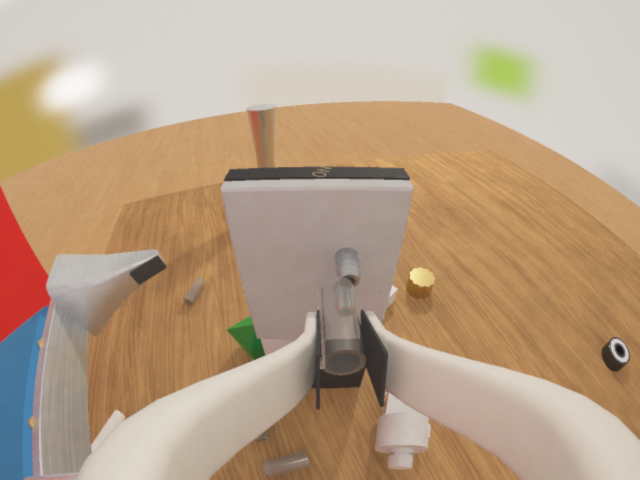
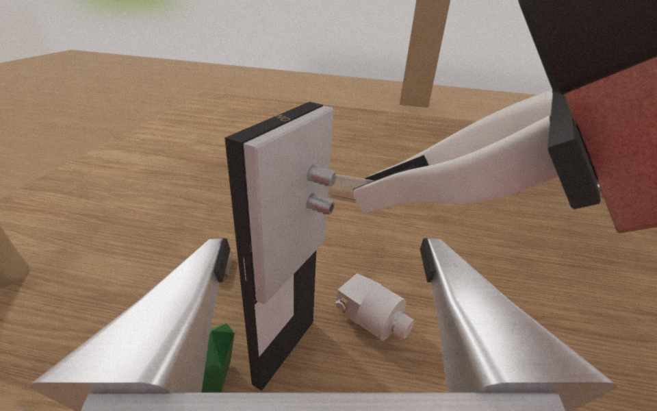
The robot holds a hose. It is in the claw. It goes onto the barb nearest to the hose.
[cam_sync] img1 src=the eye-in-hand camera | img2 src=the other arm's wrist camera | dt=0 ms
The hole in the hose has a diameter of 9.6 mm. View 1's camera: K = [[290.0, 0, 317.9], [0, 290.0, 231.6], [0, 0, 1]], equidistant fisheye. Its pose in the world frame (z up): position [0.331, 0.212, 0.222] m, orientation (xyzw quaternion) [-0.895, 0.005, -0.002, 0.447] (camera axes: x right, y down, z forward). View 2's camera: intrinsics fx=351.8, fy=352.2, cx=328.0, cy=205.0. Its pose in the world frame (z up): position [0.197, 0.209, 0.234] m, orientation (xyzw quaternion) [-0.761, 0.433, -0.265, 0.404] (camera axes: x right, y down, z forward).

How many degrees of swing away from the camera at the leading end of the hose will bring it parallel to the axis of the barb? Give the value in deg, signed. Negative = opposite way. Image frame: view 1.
-7.0

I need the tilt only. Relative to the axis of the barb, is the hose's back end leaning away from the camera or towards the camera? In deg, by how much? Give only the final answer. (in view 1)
towards, 7.0°
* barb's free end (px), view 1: [349, 281]
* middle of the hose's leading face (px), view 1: [335, 289]
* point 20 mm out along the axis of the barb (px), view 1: [355, 328]
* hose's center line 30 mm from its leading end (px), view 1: [343, 360]
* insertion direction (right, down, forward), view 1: [-0.01, -0.60, 0.80]
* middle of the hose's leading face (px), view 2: [333, 186]
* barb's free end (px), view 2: [333, 179]
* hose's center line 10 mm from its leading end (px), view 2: [351, 189]
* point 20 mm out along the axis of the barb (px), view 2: [368, 190]
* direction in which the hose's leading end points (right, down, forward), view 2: [-0.88, -0.18, 0.44]
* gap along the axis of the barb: 3 mm
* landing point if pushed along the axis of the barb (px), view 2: [328, 184]
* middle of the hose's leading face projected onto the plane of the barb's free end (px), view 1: [334, 283]

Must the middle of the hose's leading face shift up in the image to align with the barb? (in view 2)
yes

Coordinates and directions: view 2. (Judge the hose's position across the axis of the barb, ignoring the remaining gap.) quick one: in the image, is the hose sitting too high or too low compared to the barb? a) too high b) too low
b
